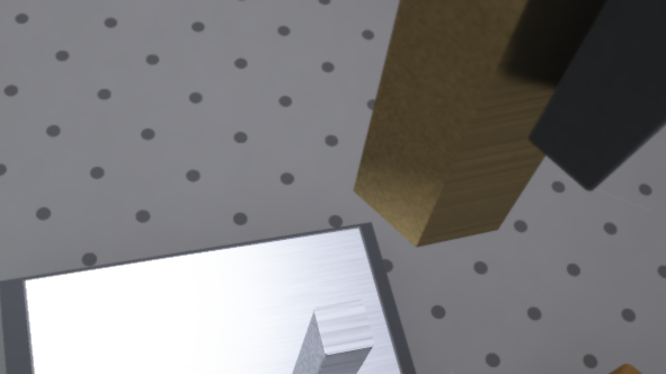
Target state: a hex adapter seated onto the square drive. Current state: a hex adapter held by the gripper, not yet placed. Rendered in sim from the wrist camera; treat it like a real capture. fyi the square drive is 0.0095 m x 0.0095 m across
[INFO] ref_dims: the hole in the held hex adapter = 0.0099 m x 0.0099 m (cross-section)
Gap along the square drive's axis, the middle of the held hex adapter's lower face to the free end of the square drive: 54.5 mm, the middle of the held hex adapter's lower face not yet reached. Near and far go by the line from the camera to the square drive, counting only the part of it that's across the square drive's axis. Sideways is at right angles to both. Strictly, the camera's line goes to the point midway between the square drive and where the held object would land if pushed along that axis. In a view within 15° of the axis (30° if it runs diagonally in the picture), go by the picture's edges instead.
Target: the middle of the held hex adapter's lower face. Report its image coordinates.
(433, 175)
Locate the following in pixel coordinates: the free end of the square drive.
(344, 326)
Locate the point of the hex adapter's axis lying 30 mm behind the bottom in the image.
(503, 7)
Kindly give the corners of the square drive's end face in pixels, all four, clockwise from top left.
(313, 307), (362, 298), (375, 346), (325, 355)
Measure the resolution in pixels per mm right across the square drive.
5.4
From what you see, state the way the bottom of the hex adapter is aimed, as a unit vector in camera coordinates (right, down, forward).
[-0.04, 0.40, 0.92]
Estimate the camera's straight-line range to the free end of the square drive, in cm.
15.0 cm
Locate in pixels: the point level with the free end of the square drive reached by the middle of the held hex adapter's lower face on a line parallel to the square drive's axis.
(356, 326)
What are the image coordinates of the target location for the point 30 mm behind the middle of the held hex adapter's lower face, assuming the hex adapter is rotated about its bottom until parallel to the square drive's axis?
(519, 4)
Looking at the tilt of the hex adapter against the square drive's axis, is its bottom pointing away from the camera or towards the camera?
Away
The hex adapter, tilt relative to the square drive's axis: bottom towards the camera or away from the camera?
Away
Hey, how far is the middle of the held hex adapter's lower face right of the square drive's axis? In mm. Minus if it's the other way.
2.1
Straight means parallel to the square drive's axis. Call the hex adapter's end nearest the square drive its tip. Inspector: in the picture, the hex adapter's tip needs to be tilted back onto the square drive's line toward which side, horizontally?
Left
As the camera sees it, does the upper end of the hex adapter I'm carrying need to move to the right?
Yes
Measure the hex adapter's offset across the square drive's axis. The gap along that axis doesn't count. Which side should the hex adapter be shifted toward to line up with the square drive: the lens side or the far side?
the lens side
